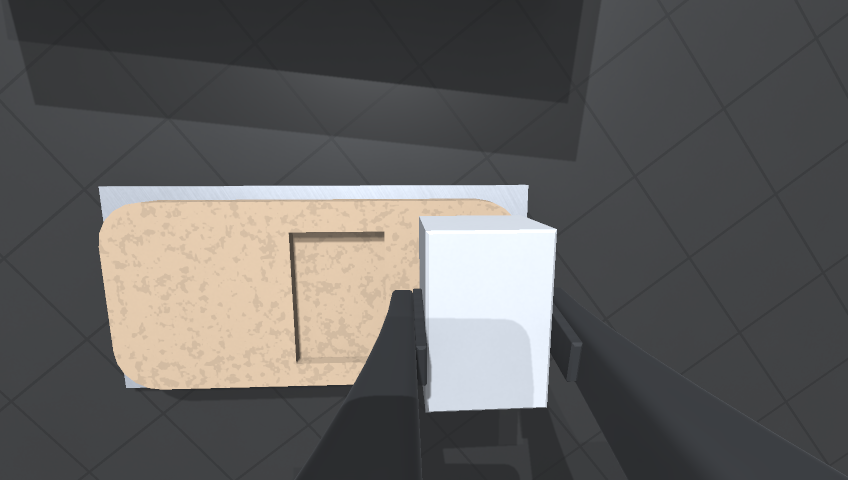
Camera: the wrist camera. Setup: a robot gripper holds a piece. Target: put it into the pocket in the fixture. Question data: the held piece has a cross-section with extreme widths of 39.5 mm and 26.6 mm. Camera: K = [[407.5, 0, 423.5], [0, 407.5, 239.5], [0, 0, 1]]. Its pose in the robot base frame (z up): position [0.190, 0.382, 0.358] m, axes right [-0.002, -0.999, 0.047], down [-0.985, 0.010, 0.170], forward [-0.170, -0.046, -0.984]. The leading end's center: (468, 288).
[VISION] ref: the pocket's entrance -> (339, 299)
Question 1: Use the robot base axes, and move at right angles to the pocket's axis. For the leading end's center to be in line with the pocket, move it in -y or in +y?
+y
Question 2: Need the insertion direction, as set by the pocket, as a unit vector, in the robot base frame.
[0.00, 0.00, -1.00]
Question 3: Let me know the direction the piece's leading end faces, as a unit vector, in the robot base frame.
[0.01, 0.02, -1.00]
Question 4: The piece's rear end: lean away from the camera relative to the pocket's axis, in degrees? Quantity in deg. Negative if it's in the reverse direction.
0
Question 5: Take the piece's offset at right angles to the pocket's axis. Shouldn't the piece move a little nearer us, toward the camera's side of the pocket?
No
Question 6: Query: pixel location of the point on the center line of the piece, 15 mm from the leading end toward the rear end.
(479, 307)
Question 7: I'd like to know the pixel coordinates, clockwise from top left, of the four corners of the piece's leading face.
(421, 218), (517, 217), (512, 353), (421, 356)
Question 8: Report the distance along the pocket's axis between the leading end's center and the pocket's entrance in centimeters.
1.1 cm
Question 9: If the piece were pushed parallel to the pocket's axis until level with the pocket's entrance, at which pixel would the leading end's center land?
(462, 277)
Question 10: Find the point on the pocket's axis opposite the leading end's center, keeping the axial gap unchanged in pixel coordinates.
(332, 312)
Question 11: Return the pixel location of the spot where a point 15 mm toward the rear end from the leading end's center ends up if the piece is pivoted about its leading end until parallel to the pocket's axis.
(478, 306)
